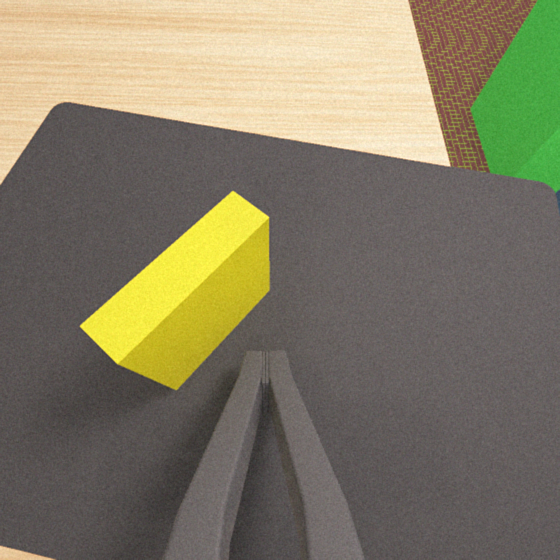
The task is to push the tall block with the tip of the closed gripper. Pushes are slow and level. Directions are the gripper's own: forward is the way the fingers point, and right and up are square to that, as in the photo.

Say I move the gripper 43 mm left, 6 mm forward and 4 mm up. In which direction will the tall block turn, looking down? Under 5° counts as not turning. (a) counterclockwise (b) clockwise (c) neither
b
